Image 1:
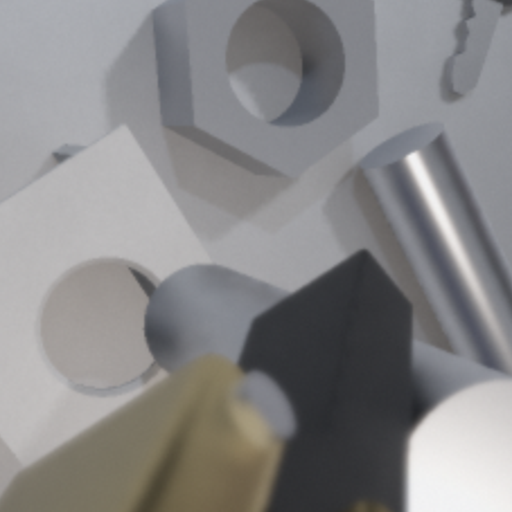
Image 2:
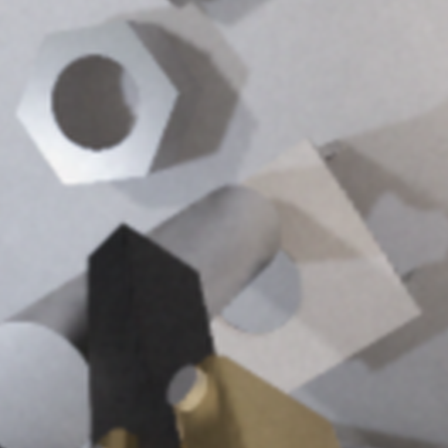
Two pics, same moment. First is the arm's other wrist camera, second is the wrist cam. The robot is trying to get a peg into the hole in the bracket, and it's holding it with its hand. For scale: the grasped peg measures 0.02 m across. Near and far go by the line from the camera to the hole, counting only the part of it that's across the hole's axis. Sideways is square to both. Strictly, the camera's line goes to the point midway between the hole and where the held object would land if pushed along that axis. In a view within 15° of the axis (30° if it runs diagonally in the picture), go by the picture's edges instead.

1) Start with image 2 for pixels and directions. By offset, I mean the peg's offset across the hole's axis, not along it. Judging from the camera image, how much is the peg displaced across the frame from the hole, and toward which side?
2.0 mm toward the left
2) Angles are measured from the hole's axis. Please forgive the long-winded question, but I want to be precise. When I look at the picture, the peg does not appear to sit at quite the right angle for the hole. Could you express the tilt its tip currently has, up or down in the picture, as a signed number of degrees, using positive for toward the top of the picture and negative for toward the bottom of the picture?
+4°
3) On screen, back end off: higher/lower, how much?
Lower, 4°
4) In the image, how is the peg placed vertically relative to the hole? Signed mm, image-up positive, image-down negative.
+13.9 mm
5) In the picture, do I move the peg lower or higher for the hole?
Move it lower in the picture.
